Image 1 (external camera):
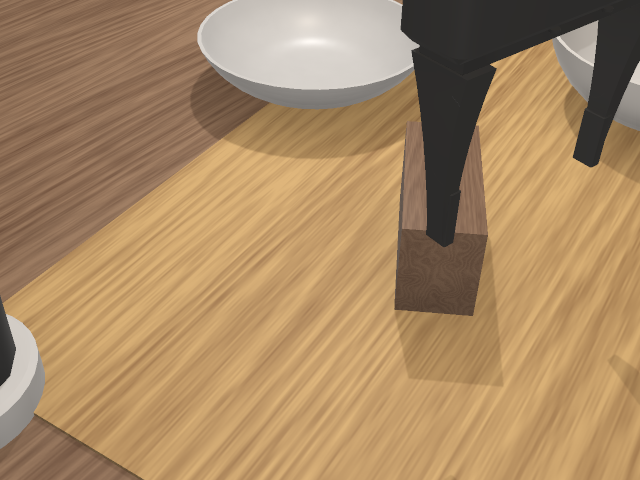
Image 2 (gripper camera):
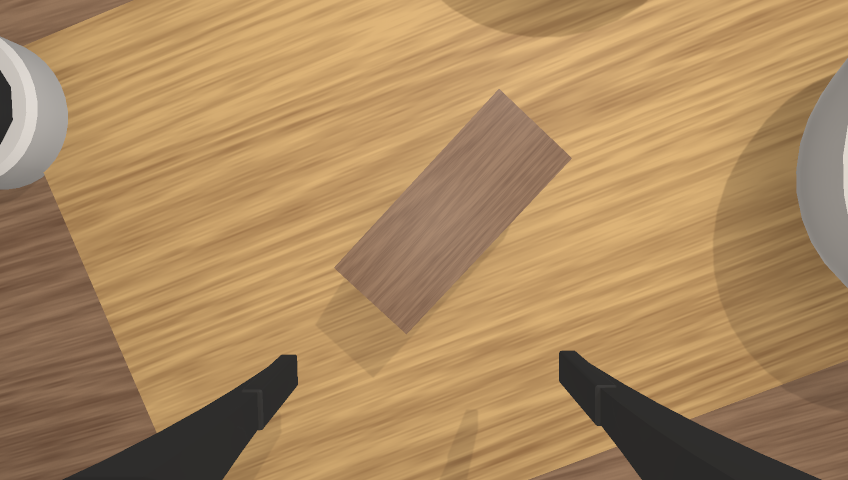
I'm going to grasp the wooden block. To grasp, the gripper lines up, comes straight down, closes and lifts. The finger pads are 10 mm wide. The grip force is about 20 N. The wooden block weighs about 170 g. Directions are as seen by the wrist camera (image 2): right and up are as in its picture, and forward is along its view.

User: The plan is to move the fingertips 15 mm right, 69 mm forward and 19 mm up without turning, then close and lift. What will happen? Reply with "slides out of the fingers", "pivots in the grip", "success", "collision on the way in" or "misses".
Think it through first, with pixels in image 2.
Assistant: Open fingertips: (365, 294) and (539, 291)
Their height above the table: 13 mm
Way in: clear.
The fingers overlap it by 46 mm from their tips.
They meet a corner or a slope.
That's too steep for friction to hold.
Answer: slides out of the fingers
